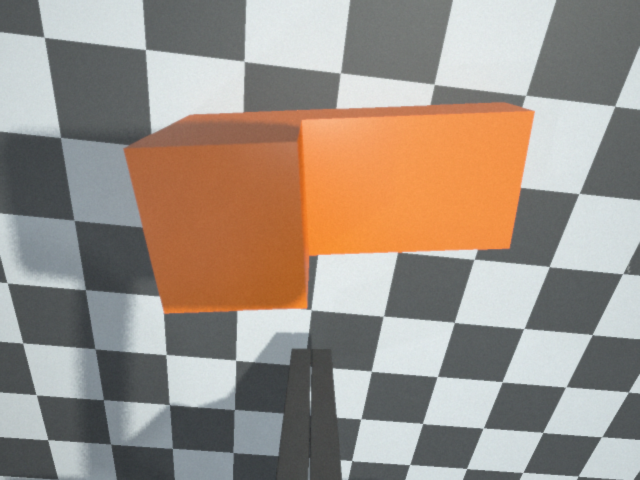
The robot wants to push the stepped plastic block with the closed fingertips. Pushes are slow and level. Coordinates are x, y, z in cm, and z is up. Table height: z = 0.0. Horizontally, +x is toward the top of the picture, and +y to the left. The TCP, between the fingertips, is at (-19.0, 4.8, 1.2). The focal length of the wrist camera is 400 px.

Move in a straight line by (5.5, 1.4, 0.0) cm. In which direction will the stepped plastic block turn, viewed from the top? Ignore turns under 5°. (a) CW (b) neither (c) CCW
a

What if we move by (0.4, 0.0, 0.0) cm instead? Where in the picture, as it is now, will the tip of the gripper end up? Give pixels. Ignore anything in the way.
(310, 361)

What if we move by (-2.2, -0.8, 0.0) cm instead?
(337, 426)
